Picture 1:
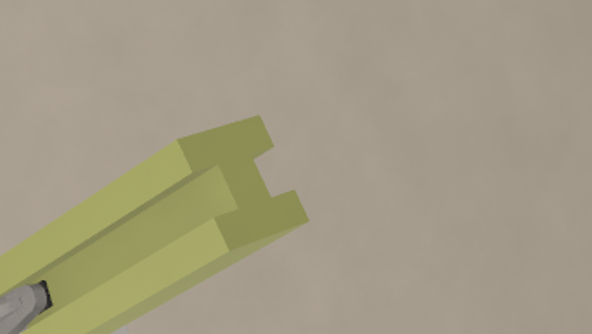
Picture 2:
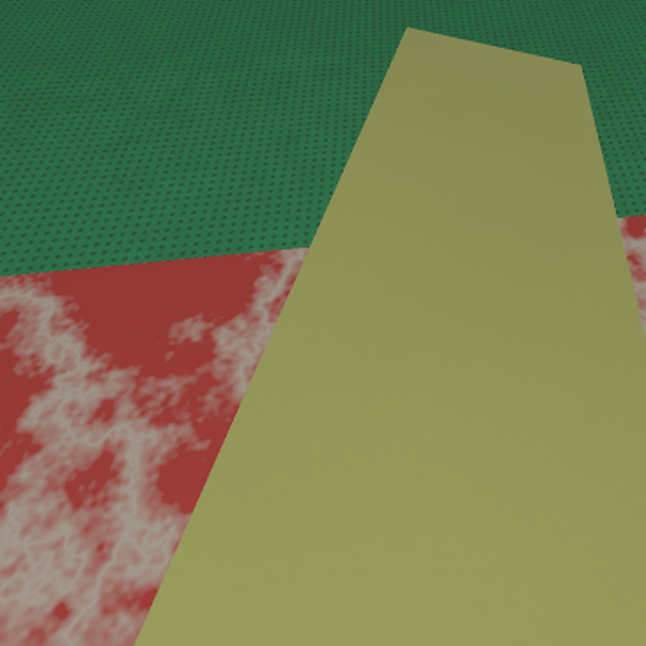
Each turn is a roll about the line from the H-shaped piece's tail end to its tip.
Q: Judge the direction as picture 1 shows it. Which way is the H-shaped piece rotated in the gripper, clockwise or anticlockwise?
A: Anticlockwise
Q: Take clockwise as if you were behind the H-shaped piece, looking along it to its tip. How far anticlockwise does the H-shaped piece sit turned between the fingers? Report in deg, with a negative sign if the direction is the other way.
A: -11
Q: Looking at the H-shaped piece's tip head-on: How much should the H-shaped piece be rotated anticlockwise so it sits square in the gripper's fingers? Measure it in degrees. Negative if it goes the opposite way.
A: -11
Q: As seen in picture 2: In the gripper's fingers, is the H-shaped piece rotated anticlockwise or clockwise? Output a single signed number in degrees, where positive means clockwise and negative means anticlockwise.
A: +11
